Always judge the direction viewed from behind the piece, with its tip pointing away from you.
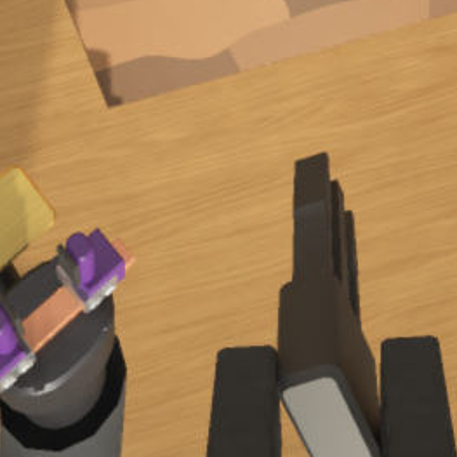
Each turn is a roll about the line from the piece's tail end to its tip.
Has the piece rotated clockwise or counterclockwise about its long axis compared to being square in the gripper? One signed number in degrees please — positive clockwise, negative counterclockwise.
-18

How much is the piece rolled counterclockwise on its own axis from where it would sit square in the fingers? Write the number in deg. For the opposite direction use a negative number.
18
